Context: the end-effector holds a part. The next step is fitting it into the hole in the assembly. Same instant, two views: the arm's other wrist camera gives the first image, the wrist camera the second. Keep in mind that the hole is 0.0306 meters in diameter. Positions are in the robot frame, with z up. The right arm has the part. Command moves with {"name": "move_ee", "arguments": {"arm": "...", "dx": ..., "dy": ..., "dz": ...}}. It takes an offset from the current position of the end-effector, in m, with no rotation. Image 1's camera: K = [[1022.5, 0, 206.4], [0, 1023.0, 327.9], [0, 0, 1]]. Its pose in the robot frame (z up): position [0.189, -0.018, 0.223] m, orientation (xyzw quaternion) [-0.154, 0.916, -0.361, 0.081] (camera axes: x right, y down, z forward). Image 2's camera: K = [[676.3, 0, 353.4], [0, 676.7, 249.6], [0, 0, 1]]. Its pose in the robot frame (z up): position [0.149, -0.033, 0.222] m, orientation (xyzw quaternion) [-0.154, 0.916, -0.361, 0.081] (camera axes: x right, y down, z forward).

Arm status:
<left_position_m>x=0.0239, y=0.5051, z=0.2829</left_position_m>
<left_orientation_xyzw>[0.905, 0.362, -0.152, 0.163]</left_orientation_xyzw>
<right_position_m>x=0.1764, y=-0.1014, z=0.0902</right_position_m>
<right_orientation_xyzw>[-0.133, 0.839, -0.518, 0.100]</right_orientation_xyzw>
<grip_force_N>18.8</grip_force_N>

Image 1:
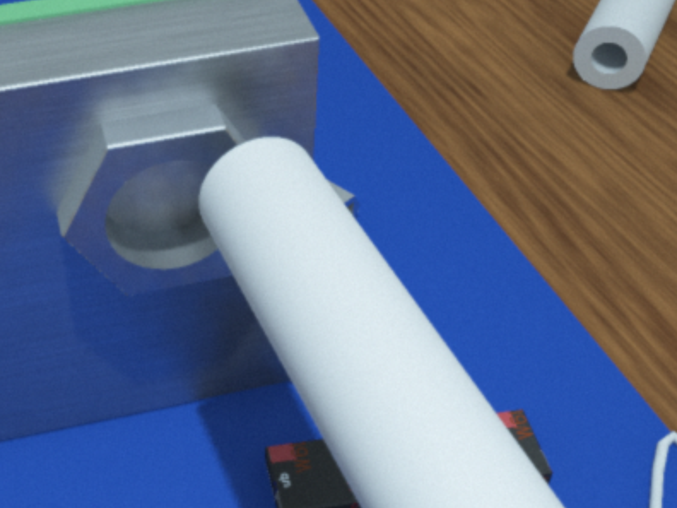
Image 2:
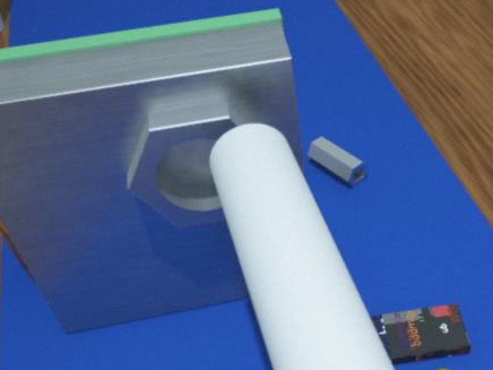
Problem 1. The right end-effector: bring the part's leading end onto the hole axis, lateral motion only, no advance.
{"name": "move_ee", "arguments": {"arm": "right", "dx": 0.0138, "dy": 0.0090, "dz": -0.0118}}
